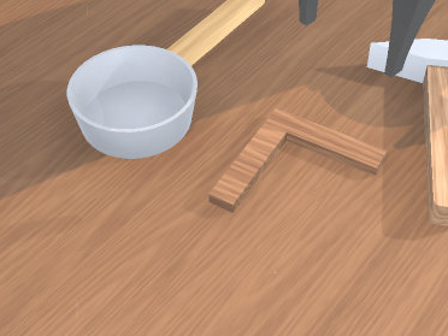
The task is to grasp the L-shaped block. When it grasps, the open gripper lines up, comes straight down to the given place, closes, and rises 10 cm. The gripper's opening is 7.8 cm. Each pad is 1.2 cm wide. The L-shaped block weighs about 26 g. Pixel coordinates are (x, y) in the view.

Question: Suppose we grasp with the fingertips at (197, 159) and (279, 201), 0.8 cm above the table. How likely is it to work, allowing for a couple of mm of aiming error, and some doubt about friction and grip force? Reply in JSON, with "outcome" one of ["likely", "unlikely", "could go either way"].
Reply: {"outcome": "could go either way"}
